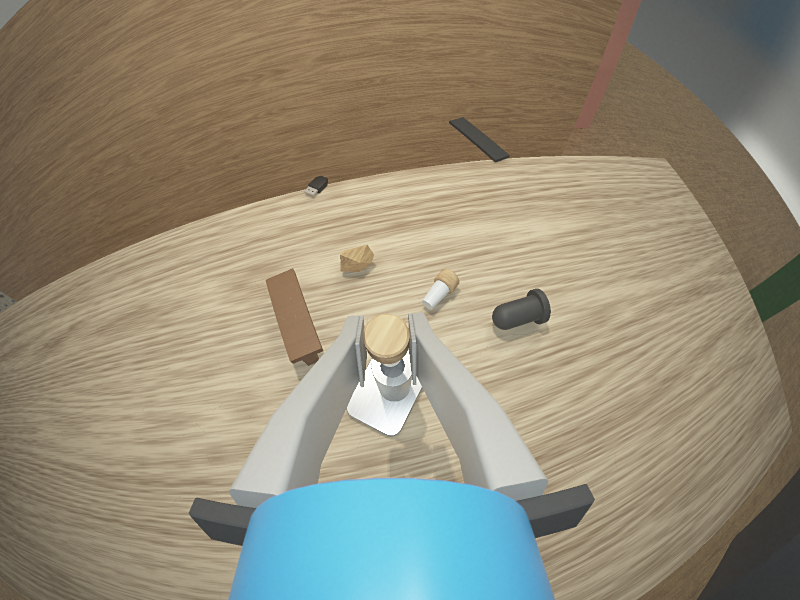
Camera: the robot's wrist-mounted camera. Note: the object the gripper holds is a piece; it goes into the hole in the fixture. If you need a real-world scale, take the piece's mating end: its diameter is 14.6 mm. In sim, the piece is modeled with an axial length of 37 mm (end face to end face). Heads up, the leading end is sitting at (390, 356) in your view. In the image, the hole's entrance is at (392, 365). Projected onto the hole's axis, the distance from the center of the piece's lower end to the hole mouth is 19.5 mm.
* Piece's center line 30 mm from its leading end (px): (386, 339)
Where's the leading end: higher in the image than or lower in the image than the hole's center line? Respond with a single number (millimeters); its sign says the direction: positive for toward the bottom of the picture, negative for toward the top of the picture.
0
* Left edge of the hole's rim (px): (380, 365)
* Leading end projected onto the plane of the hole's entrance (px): (391, 365)
